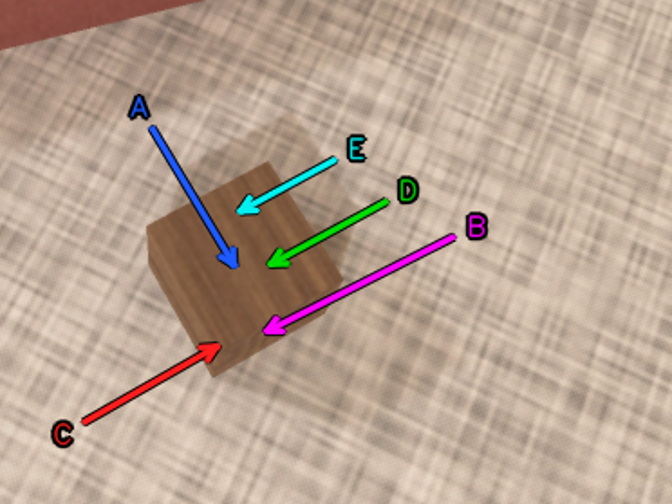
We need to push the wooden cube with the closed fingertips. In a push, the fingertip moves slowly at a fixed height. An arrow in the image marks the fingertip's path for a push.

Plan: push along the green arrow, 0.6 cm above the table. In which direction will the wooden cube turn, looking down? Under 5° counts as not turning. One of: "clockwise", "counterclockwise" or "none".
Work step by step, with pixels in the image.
The push goes from (385, 201) to (270, 264).
In the image, it goes mostly left.
The center of mass is at (239, 271). Projected to the push's height, it's at (237, 282).
The push's line passes through the center of mass.
Pushing left, through the center of mass, slides it with almost no turn.
Answer: none
